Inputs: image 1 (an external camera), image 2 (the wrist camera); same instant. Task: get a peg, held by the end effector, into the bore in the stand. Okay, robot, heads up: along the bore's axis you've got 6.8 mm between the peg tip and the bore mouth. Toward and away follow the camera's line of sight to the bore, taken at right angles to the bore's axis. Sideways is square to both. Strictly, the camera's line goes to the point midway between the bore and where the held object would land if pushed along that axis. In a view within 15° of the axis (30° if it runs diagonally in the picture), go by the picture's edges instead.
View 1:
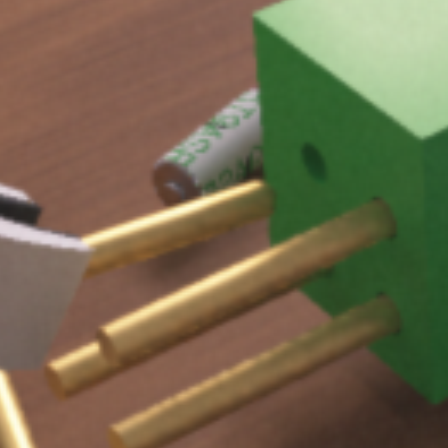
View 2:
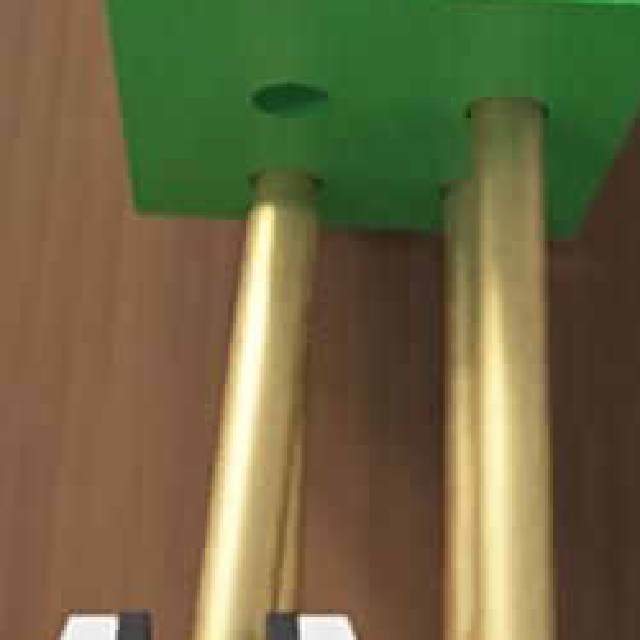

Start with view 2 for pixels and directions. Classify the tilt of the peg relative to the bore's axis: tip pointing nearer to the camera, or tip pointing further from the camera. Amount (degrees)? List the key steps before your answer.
If it were straight, the peg would be seen about 68° from end-on
It's seen about 64° from end-on
Its back end leans 68 - 64 = 4° nearer to the camera, so its tip points further from the camera
=> 4° further

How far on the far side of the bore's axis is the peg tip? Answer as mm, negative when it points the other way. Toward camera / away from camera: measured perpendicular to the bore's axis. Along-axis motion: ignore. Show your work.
View 2: tip at (286, 196), bore at (292, 101)
View 1: tip at (274, 195), bore at (314, 163)
Let g be the gap along the axis, d the offset away from view 2's camera, and s the offset to the right in view 2
s ≈ -0.1 mm
In view 2 it looks 7.2 mm out along the axis: 0.91 g + 0.42 d = 7.2
In view 1 it looks 1.7 mm across the axis (down is positive): 0.77 d + 0.63 s = 1.7
Solving: g = 6.9 mm, d = 2.3 mm
=> +2.3

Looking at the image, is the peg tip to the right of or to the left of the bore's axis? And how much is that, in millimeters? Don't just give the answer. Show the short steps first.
Tip at (286, 196), bore at (292, 101)
Gap along the axis ≈ 6.8 mm
Pushed straight in, it lands at (290, 113)
Its miss has a component of 1.4 px to the left
Scale that way ≈ 13.2 px/mm
Offset = 1.4 / 13.2 = 0.1 mm
=> 0.1 mm left
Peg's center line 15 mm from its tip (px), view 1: (178, 227)
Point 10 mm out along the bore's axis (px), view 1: (254, 190)
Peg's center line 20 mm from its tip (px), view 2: (255, 457)
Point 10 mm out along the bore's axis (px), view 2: (286, 226)
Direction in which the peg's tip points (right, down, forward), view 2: [0.13, -0.86, 0.49]
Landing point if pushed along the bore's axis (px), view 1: (315, 176)

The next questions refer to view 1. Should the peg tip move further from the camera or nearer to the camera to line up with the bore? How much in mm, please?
1.5 mm nearer

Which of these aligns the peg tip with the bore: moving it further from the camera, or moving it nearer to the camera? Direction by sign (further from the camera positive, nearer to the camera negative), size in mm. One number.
-1.5
